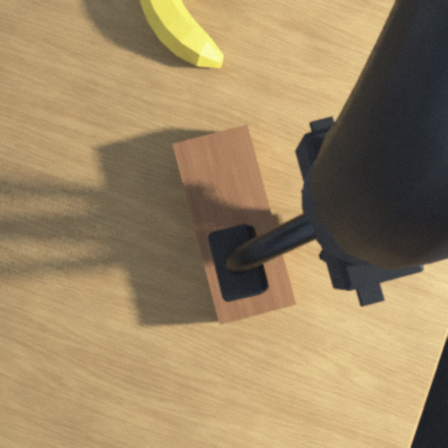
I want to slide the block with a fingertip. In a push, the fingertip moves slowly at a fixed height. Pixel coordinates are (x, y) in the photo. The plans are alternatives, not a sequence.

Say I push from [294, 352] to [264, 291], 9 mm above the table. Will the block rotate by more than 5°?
No

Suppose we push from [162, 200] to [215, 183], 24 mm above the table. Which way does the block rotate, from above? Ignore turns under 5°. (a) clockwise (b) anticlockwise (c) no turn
a

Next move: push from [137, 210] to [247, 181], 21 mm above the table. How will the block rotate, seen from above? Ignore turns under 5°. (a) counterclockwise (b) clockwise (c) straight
b
